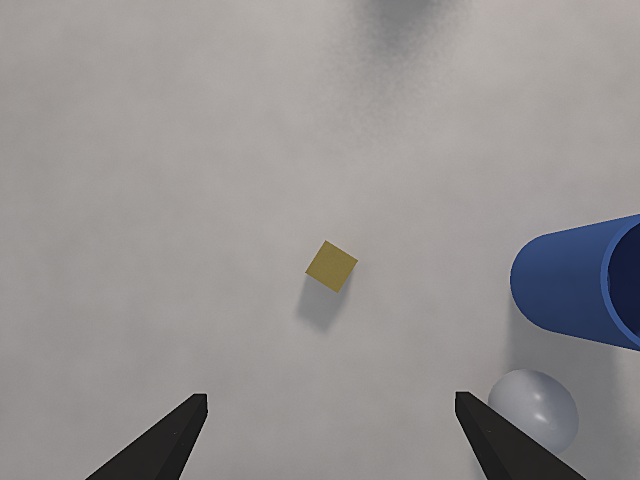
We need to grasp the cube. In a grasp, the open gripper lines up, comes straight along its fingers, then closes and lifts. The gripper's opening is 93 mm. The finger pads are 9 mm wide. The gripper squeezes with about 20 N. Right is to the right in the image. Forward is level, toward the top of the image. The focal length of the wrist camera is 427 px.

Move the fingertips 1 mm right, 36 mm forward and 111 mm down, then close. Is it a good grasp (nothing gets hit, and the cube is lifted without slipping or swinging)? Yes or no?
No

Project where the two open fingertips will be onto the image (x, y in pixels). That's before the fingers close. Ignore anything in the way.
[259, 296] and [404, 295]

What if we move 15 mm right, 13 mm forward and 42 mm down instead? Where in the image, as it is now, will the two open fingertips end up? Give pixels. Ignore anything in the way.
[264, 350] and [459, 348]

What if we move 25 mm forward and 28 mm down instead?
[226, 327] and [434, 325]

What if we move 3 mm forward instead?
[207, 395] and [454, 393]

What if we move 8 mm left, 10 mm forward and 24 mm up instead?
[163, 391] and [451, 389]
